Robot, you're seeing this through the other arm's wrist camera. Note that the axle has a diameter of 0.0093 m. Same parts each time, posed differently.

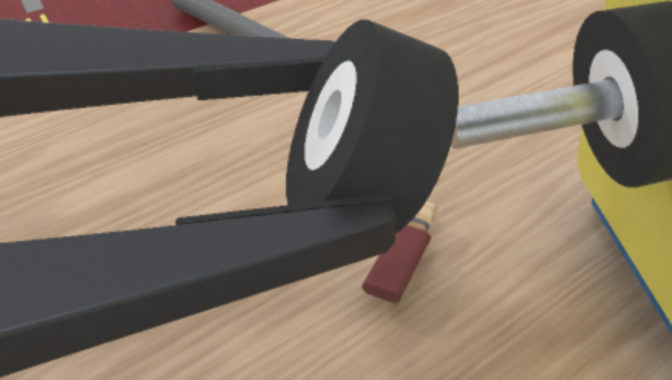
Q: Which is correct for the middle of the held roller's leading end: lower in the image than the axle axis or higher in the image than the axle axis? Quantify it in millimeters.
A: 0.9 mm lower
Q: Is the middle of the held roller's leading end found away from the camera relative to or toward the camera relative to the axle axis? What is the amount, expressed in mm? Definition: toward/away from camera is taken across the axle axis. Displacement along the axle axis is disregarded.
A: 1.1 mm toward

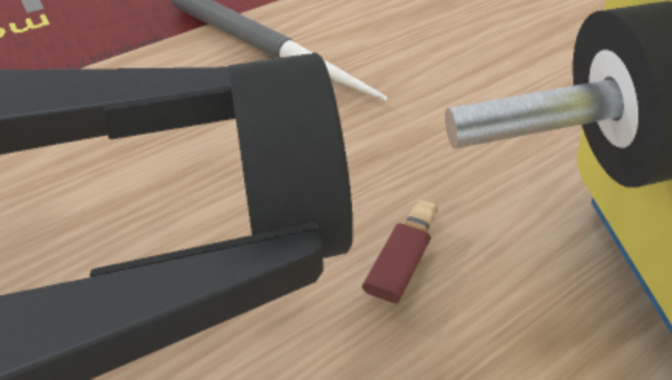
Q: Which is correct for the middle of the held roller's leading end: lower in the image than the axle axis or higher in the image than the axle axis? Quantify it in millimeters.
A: 0.0 mm
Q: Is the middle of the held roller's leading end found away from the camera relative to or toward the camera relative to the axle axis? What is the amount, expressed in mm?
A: 0.0 mm

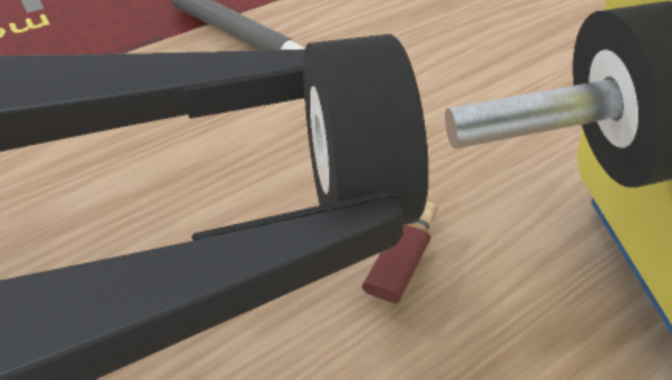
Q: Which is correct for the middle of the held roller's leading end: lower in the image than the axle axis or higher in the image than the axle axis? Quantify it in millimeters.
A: 2.4 mm higher
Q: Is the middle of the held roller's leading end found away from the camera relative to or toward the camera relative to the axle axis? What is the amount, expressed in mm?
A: 5.0 mm away

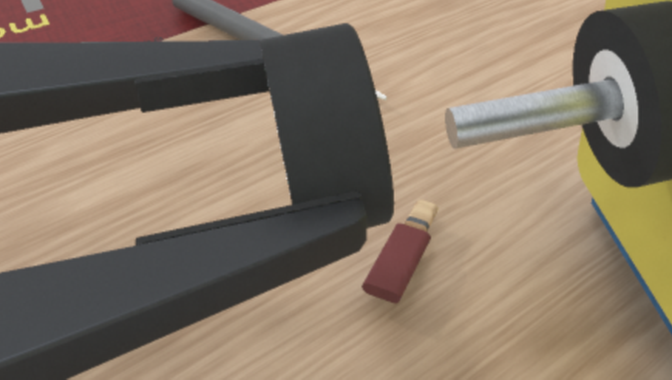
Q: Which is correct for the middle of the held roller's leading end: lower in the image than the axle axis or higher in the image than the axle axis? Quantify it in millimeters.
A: 4.8 mm higher
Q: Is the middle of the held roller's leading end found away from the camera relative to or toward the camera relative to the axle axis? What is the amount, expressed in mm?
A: 4.8 mm toward

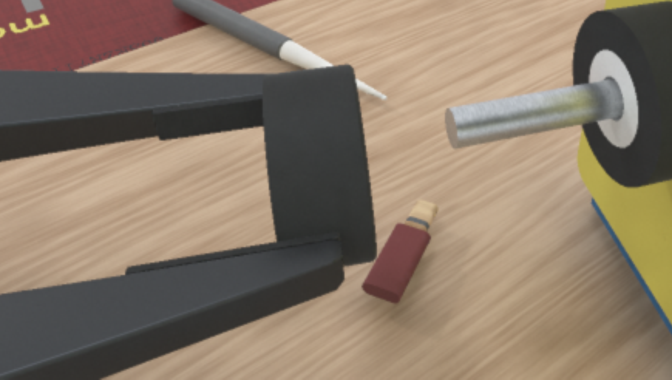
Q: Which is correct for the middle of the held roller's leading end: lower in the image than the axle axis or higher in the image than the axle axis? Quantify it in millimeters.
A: 3.2 mm lower
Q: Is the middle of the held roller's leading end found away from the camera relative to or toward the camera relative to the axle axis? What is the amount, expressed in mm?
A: 2.8 mm away

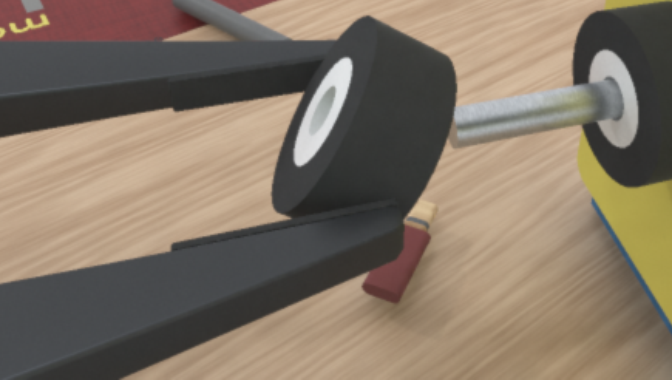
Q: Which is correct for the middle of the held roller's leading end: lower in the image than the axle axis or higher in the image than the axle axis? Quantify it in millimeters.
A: 1.8 mm lower
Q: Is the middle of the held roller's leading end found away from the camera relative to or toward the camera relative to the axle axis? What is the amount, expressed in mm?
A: 7.0 mm toward

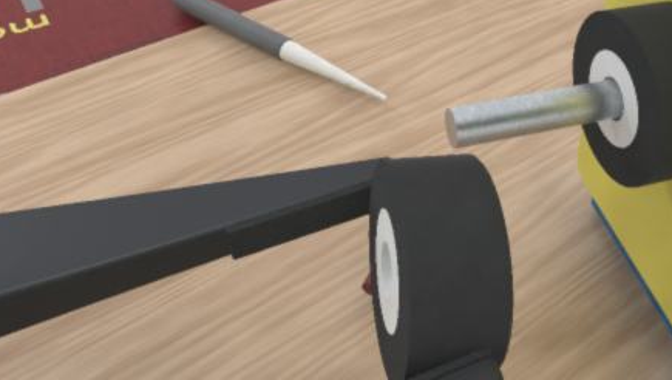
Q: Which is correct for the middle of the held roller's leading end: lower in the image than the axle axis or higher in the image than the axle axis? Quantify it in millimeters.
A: 27.7 mm lower
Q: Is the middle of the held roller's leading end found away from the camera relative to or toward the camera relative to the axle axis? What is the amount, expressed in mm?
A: 10.8 mm toward

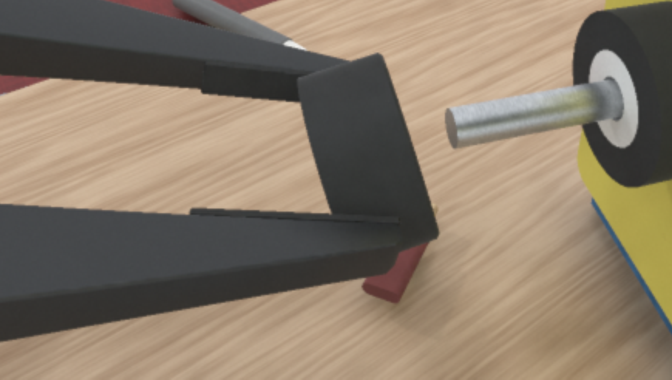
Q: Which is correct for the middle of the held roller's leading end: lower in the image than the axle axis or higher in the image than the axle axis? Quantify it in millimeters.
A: 1.5 mm lower
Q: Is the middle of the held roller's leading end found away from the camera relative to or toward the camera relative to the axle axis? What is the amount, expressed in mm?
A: 1.5 mm away
